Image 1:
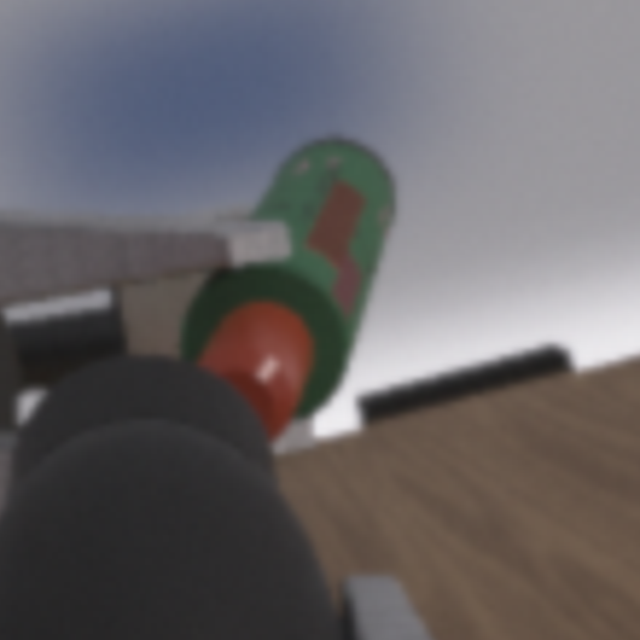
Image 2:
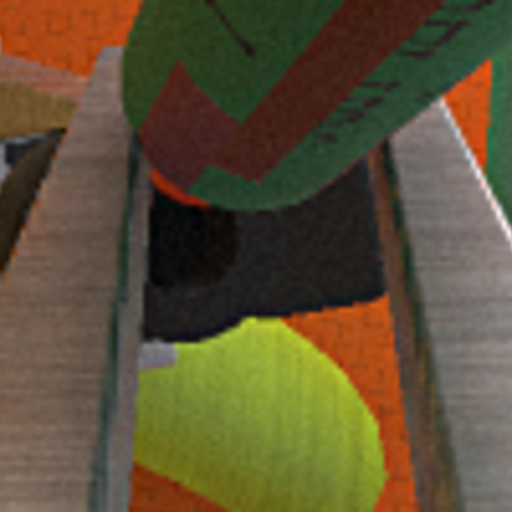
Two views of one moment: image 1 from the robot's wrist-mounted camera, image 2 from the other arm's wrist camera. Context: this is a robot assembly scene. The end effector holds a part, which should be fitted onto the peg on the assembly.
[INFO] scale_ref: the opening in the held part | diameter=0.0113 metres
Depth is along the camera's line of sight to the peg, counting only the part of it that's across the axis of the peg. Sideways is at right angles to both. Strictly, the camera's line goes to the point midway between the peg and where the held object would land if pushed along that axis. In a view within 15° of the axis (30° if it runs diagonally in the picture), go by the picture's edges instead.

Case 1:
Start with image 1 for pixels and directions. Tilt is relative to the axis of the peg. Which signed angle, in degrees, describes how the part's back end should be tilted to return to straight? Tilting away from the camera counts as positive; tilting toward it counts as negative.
-1.8°
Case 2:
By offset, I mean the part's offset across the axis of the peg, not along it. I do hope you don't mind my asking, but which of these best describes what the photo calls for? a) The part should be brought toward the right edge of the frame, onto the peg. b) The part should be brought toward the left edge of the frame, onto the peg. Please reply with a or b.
a
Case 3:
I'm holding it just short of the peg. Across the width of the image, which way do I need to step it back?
To the right.
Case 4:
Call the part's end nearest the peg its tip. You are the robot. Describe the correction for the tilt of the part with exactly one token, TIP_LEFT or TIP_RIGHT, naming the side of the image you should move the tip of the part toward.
TIP_RIGHT
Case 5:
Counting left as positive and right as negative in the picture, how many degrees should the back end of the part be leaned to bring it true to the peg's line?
12.5°
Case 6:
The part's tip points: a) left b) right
a
